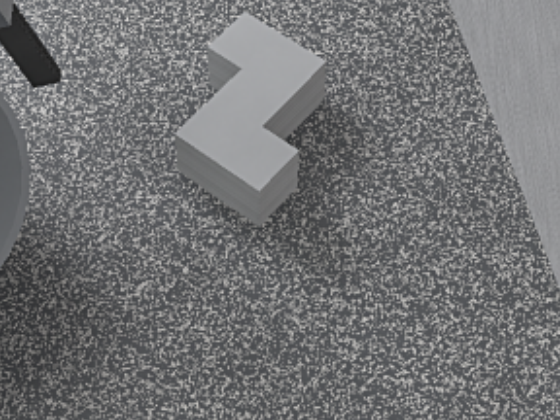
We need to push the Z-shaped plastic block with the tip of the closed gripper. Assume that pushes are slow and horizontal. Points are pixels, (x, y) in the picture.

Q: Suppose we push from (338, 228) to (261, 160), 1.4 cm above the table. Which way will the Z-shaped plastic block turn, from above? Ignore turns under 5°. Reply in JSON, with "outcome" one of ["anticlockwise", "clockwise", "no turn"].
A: {"outcome": "clockwise"}
